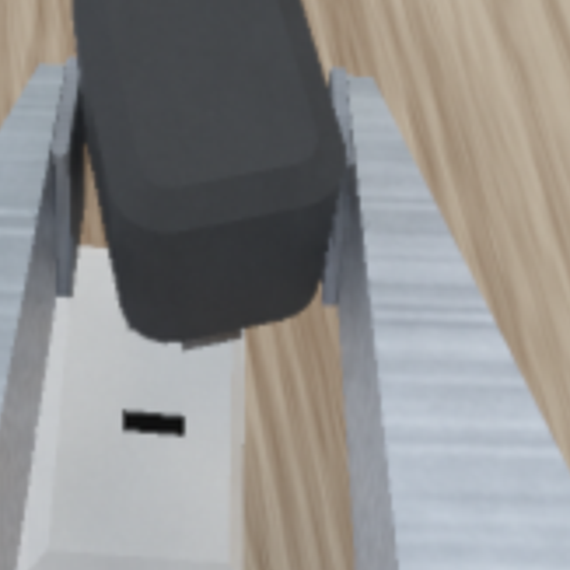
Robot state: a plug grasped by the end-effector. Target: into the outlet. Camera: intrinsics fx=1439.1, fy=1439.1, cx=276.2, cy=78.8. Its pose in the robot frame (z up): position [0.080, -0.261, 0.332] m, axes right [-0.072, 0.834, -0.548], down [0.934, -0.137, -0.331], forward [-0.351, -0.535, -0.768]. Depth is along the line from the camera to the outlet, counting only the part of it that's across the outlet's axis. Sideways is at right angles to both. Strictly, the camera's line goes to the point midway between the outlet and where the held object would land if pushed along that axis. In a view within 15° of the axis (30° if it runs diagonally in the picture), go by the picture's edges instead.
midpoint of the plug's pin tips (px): x=197, y=283
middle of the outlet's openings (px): x=156, y=372
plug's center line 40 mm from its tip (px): x=204, y=96
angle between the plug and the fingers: 65.8°
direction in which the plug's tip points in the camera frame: [-0.06, 0.51, 0.86]
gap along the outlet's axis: 24 mm
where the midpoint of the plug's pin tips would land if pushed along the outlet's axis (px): x=155, y=371
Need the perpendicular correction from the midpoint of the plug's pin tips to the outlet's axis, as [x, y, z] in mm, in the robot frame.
[0.0, 0.0, 0.0]
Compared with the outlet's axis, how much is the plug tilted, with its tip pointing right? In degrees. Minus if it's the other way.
8.7
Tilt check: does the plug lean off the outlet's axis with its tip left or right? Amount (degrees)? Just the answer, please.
right, 8.7°
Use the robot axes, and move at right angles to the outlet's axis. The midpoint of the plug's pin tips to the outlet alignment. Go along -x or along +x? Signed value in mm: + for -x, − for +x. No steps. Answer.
0
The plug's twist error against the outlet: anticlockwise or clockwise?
The twist error is anticlockwise.
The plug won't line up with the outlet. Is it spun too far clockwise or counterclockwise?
It's spun 14.4° too far counterclockwise.
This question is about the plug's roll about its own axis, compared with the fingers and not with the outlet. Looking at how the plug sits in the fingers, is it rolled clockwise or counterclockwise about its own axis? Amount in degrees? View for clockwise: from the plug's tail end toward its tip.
counterclockwise, 14.4°
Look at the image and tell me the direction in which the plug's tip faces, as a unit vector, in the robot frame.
[0.18, -0.58, -0.79]
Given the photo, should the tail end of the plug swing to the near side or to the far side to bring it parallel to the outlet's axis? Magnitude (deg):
far side, 7.7°
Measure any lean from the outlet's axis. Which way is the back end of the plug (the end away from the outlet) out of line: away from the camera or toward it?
Toward it
